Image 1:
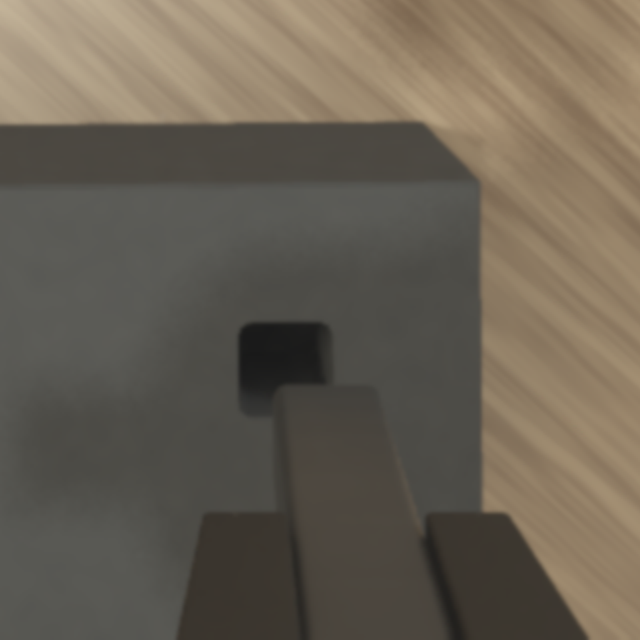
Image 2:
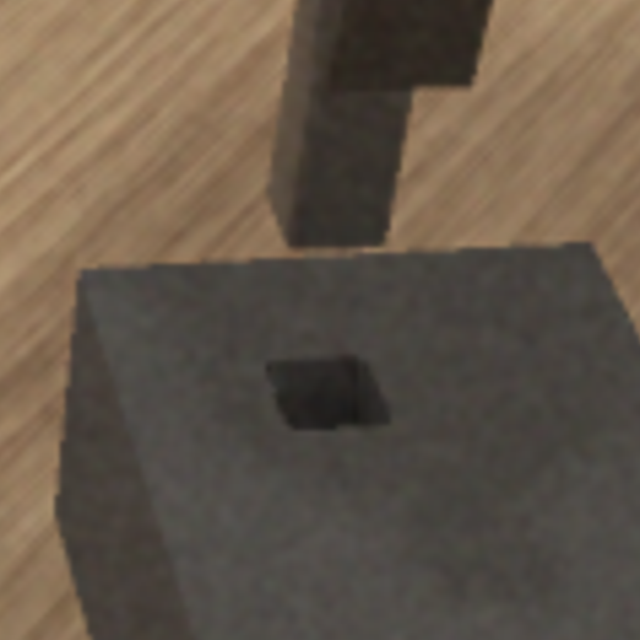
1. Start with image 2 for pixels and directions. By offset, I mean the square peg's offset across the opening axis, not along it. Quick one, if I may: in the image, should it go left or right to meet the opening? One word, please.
right

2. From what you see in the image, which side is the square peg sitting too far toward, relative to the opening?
The left

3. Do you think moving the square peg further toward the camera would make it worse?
No

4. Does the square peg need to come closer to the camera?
Yes.

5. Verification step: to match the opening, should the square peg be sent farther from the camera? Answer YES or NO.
NO
